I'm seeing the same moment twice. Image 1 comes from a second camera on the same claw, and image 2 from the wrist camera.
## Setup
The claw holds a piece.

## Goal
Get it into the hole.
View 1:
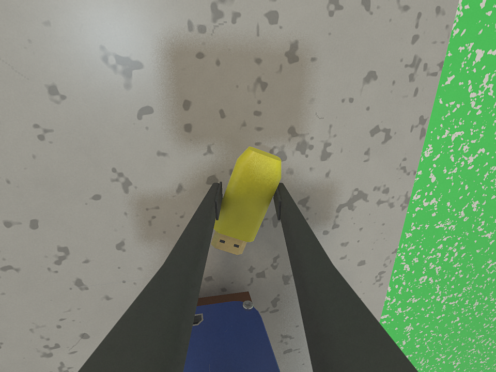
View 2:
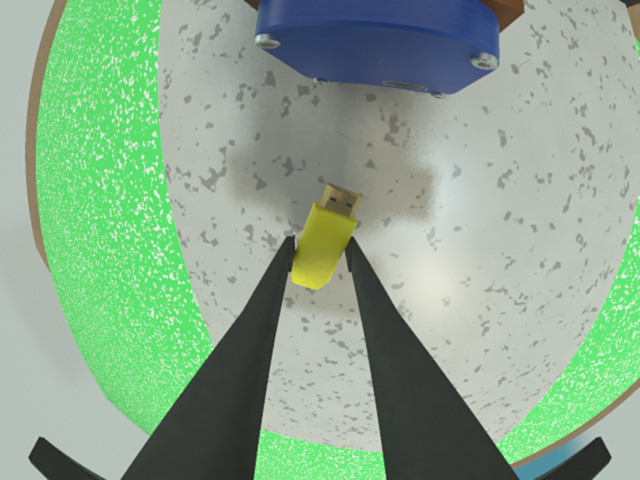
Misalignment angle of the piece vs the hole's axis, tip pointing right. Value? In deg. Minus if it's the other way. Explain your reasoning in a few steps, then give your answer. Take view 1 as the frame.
Tip at [226, 248]
30 mm back along its center line: [251, 186]
If it were straight, that would be at [229, 183]
The difference has a component of 21.9 px right
At about 2.58 px/mm, that's 21.9 / 2.58 = 8.5 mm
Its back end leans asin(8.5 / 30) = 16° that way, so its tip points left
Answer: -16
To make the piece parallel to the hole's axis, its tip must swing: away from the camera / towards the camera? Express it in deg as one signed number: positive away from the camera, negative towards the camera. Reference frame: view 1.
1
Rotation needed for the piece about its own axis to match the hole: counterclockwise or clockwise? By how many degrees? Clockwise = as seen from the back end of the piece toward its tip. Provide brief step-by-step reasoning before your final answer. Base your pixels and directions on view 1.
Across its tip, its midline runs from [210, 244] to [241, 253]
Matched to the hole, that would run from [210, 246] to [241, 251]
So it's rolled about 14° clockwise
Answer: 14 degrees counterclockwise
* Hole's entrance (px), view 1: [186, 321]
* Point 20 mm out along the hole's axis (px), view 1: [185, 289]
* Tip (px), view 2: [345, 190]
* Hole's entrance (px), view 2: [405, 85]
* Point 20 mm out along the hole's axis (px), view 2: [399, 139]
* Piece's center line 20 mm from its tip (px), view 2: [325, 235]
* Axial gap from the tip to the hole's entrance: 40.9 mm
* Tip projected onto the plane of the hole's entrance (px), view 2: [356, 78]
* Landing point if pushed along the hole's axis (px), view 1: [222, 318]
